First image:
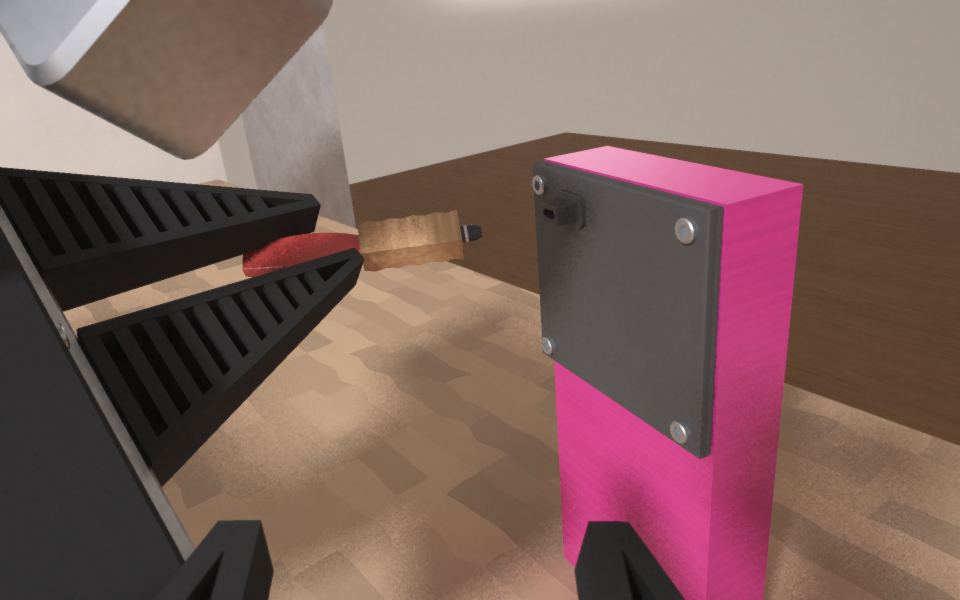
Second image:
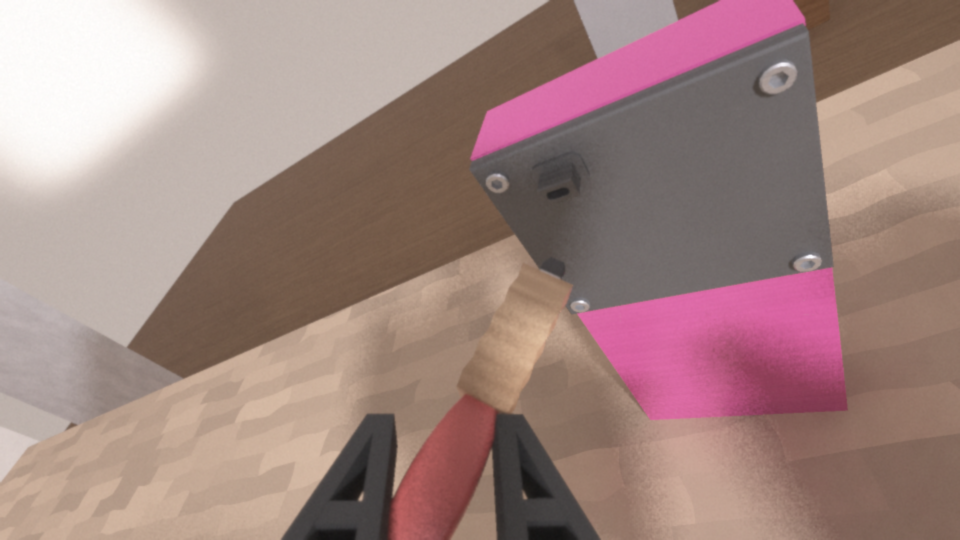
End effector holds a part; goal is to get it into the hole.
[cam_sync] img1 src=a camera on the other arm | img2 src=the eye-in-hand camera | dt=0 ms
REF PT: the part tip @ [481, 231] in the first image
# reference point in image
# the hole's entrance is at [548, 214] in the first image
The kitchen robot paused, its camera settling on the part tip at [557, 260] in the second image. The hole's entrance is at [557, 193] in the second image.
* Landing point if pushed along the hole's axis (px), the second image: [565, 190]
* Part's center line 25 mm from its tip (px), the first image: [383, 244]

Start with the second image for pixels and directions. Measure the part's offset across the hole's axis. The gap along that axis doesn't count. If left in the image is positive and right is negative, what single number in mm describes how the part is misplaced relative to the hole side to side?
-2 mm

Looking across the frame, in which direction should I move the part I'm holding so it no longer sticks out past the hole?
To the left.
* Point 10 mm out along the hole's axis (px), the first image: [516, 221]
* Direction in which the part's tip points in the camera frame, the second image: [0.48, -0.79, 0.40]

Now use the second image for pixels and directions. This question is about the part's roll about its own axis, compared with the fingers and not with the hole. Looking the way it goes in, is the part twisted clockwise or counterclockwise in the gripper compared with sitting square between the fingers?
It's twisted counterclockwise in the gripper.

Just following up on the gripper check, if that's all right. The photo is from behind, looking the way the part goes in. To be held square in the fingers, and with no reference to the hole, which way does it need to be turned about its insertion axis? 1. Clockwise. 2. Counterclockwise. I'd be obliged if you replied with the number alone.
1

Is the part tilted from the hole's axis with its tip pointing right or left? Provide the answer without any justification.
Right

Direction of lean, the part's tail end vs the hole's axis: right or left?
Left
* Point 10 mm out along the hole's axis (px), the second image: [553, 223]

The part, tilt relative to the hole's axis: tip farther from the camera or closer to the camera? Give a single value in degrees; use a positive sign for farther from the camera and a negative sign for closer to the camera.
-12.1

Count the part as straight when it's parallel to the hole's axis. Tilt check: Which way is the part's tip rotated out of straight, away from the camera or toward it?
The tip is rotated 12.1° toward the camera.

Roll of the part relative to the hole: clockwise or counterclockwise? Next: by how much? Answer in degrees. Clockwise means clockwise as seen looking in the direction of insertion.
34.8° clockwise

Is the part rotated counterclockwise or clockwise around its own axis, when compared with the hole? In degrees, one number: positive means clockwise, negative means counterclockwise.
34.8
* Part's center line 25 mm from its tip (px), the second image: [497, 374]

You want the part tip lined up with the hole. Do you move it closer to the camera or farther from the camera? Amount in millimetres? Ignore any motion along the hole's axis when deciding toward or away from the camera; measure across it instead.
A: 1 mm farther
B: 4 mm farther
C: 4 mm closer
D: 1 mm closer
A

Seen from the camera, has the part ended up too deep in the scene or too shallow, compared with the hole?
Too shallow
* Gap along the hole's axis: 22 mm

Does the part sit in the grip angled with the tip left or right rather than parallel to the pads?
Right
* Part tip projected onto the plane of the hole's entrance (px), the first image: [552, 214]

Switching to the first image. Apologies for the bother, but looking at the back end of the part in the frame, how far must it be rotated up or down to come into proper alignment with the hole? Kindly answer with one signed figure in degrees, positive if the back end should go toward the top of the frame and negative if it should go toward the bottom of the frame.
-5.7°

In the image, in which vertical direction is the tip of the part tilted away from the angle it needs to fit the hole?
Down
